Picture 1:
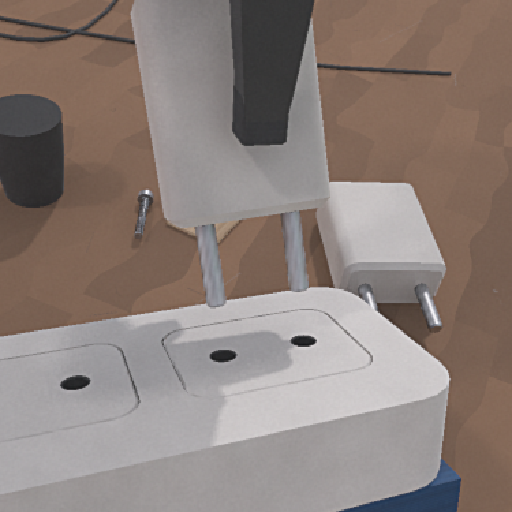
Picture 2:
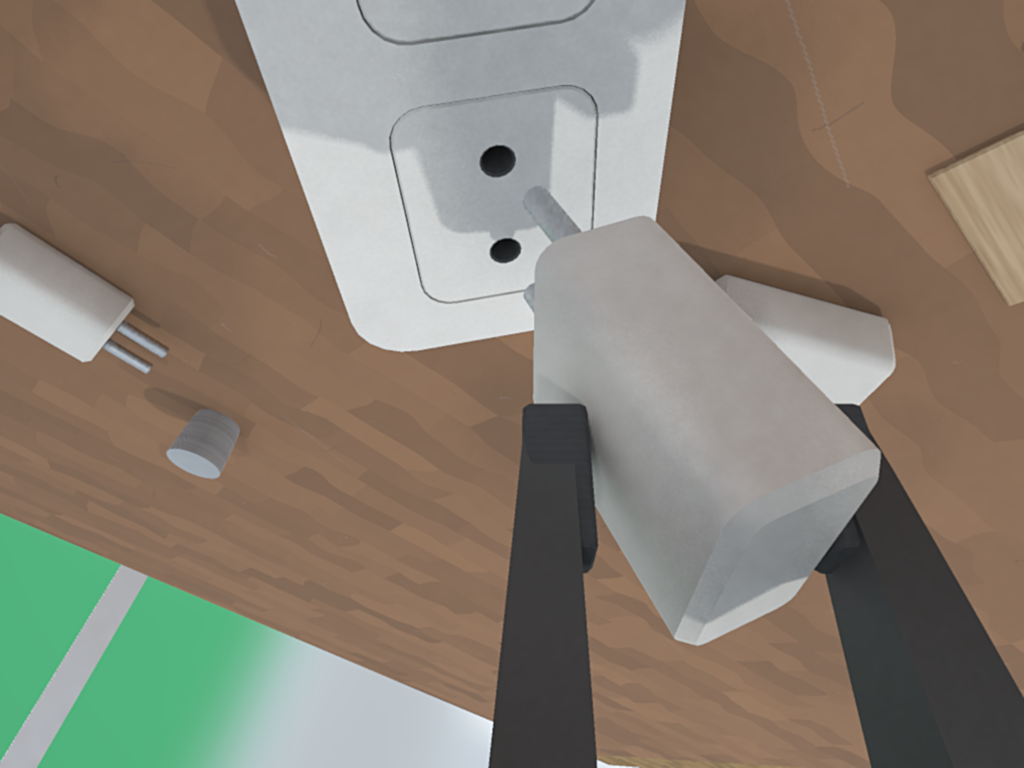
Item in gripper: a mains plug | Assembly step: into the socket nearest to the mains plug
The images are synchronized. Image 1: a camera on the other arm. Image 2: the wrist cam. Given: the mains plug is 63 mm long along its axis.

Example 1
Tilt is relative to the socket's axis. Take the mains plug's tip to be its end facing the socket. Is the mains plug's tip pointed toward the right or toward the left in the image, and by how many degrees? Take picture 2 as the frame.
Toward the left, 14°
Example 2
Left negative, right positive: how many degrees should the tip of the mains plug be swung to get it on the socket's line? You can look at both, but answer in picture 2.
14°
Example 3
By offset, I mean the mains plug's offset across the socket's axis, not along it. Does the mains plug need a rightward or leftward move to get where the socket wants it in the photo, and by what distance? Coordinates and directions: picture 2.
Leftward, 3.4 mm
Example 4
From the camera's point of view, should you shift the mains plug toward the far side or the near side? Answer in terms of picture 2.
The near side
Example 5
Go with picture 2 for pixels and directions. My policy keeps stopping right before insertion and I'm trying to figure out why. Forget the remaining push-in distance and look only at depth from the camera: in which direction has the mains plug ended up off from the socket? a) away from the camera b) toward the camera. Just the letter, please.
a
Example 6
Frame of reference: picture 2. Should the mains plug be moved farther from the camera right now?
No
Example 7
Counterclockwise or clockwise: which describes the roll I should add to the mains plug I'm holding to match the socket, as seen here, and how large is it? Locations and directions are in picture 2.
Counterclockwise, 3°.
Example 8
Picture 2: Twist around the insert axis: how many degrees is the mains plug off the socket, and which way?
3°, clockwise
